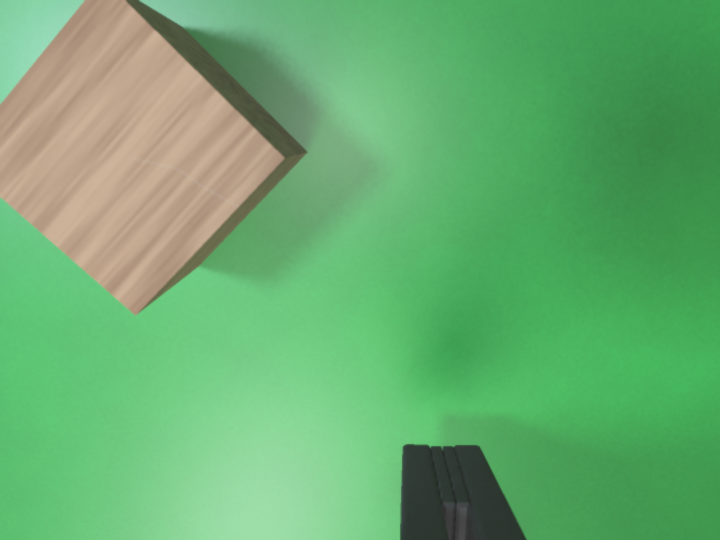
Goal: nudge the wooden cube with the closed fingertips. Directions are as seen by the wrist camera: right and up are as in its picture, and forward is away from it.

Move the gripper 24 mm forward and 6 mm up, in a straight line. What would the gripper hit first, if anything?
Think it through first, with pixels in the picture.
Path of the gripper's tip: (440, 473) to (426, 413)
Height above the table: 19 mm to -5 mm
After 20 mm, a finger hits the table at (437, 399).
Answer: The table

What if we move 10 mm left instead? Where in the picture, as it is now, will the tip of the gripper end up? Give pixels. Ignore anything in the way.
(388, 473)
